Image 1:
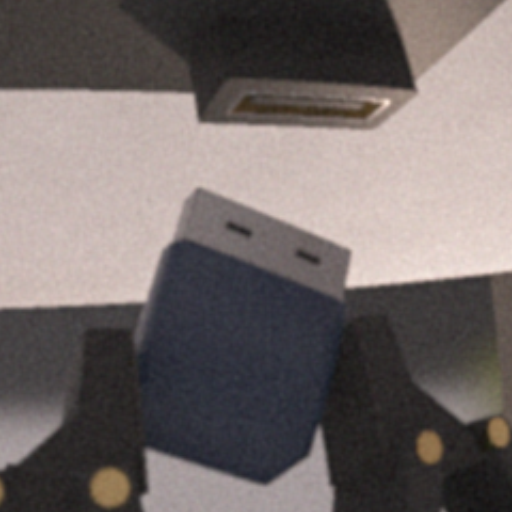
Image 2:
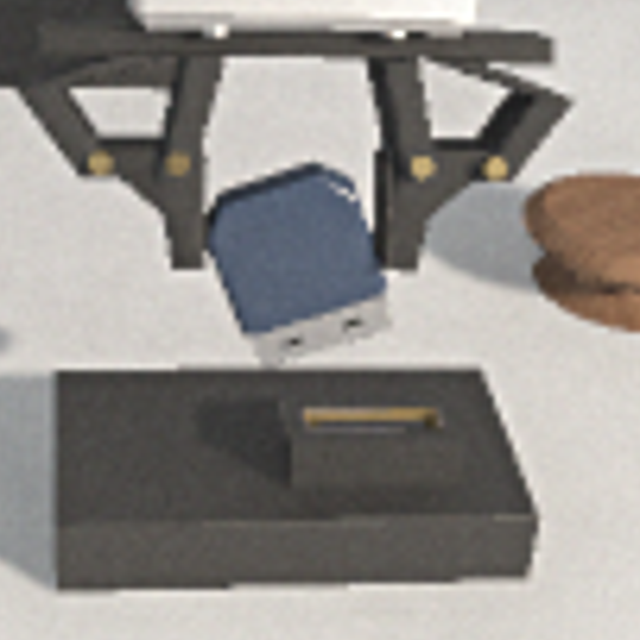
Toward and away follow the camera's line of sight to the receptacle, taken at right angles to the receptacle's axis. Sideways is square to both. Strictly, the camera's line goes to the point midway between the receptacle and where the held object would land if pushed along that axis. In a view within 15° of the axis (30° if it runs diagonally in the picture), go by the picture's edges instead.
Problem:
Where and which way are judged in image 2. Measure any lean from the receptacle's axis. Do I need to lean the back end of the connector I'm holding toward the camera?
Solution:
No.
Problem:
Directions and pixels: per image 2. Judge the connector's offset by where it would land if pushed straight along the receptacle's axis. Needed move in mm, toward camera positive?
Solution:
-2.7 mm
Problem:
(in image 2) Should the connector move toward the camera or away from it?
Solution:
away
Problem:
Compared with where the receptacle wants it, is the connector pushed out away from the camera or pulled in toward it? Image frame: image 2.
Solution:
Pulled in
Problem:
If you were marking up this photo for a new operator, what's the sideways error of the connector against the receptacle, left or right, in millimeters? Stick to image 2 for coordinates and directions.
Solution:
Left, 11.6 mm
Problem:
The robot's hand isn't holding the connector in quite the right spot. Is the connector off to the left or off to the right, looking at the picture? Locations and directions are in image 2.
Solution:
It's off to the left.
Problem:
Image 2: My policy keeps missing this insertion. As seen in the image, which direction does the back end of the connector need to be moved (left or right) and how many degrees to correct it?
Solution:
Right, 21 degrees
